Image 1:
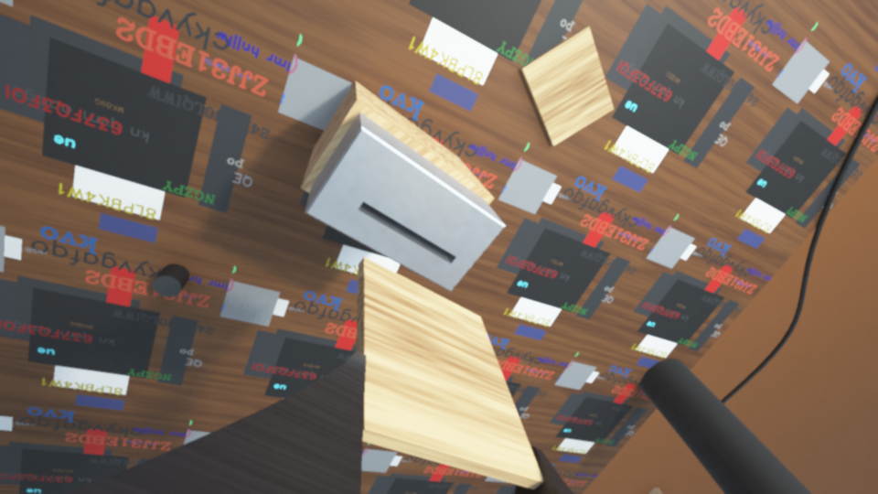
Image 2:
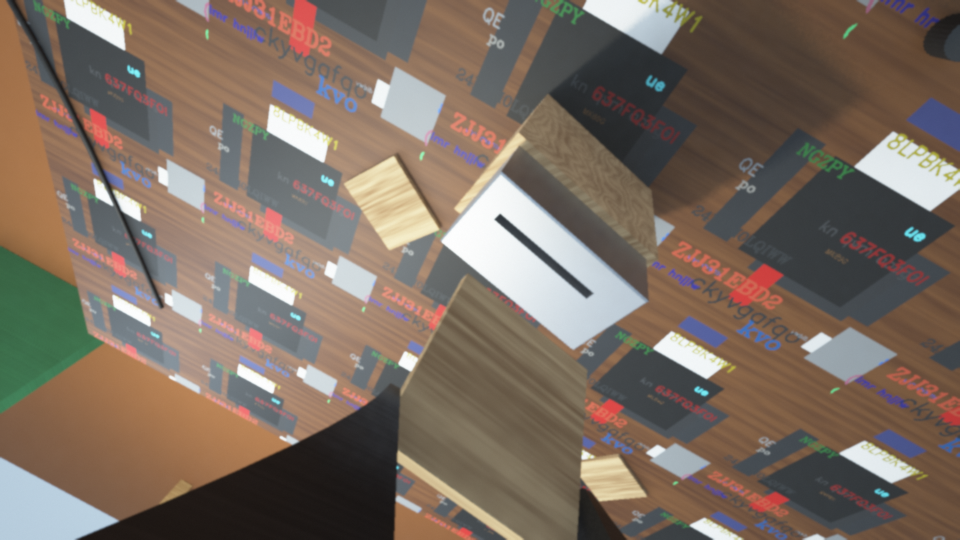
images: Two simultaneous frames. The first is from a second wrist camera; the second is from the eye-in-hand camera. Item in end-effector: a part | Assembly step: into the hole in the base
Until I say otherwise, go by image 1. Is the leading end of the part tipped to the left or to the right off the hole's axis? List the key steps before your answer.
Leading end at [423, 292]
50 mm back along its center line: [452, 427]
If it were straight, that would be at [459, 419]
The difference has a component of 8.6 px to the left
At about 4.49 px/mm, that's 8.6 / 4.49 = 1.9 mm
Its tail end leans asin(1.9 / 50) = 2° that way, so its leading end points to the right
Answer: right
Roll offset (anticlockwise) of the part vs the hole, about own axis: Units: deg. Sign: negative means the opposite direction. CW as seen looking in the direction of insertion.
0
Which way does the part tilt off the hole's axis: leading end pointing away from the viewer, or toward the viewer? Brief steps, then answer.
If it were straight, the part would be seen about 36° from end-on
It's seen about 38° from end-on
Its tail end leans 38 - 36 = 2° away from the viewer, so its leading end points toward the viewer
Answer: toward
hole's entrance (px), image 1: [410, 234]
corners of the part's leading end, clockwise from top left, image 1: [364, 256], [480, 316], [474, 322], [357, 264]
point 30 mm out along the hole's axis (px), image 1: [420, 271]
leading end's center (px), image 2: [525, 325]
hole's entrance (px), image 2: [544, 257]
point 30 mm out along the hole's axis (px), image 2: [529, 303]
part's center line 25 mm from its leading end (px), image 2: [509, 384]
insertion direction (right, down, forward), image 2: [0.27, -0.53, 0.81]
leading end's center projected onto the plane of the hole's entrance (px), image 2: [547, 255]
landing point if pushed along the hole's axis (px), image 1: [408, 236]
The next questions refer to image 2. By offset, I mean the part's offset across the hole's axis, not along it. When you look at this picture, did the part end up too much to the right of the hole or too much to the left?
right
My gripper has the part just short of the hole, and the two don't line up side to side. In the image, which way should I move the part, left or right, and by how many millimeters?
Left, 0.8 mm
